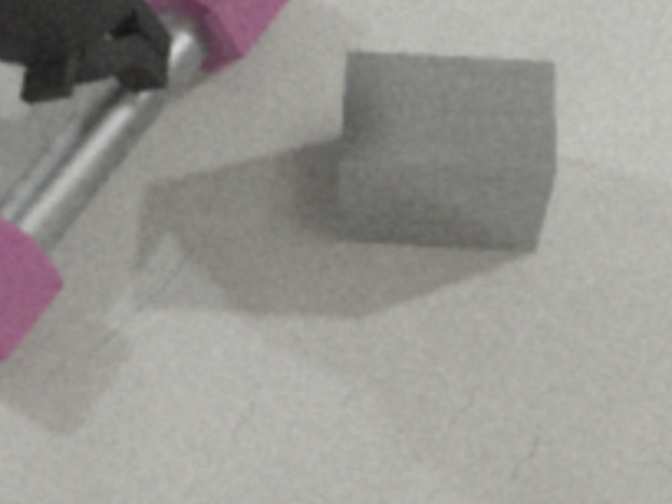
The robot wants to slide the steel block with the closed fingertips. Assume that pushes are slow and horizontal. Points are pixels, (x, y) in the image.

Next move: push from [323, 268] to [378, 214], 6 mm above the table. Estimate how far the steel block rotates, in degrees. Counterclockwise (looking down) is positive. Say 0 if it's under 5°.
-15
